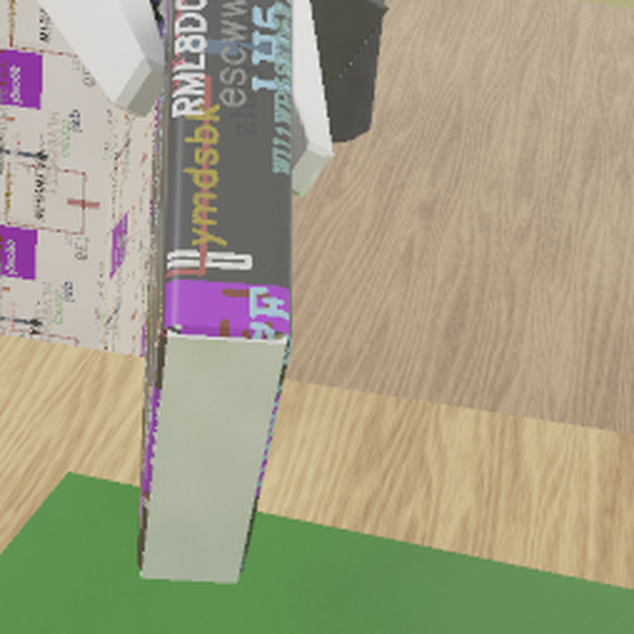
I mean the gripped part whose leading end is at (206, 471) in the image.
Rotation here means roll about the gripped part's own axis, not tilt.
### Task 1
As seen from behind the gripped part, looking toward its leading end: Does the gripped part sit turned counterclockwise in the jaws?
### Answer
No
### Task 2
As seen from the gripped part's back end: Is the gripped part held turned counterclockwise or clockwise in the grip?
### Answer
Clockwise
